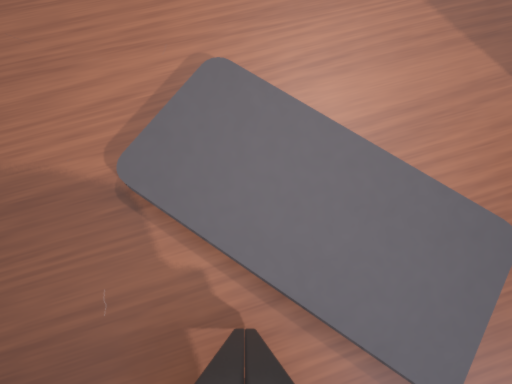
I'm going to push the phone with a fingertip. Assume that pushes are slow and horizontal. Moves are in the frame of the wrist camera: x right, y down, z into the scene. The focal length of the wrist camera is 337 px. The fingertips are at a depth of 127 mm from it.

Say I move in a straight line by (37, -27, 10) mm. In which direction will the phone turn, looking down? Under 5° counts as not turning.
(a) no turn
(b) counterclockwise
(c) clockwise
b
